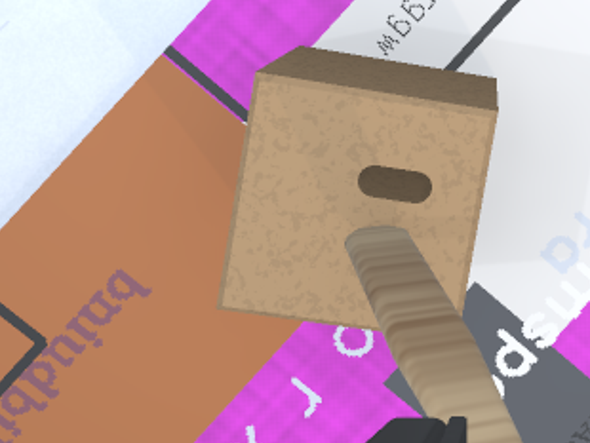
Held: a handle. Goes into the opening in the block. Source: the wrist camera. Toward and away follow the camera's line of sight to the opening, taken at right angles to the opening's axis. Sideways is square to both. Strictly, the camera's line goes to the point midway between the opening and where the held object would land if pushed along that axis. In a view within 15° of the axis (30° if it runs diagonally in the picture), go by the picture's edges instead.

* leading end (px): [373, 232]
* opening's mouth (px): [395, 184]
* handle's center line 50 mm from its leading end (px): [439, 357]
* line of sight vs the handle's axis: 21 degrees
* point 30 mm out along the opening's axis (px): [376, 235]
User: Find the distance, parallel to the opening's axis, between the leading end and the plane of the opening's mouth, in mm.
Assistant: Can't tell exactly from nearly end-on: about 0 to 10 mm. A side view would settle it.
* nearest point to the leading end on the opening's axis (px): [394, 185]
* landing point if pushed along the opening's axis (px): [373, 230]
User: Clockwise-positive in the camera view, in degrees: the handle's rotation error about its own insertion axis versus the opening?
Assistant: -10°
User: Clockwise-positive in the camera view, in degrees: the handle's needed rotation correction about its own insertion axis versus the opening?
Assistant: 10°
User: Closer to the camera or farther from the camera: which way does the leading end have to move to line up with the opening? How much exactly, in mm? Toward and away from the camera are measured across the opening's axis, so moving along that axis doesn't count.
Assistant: closer, 9.0 mm
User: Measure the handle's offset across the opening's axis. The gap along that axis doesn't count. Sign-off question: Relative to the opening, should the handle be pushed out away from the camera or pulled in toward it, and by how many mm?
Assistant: In toward the camera, 9.0 mm
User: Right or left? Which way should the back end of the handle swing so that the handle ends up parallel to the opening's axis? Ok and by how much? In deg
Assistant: left, 16 degrees
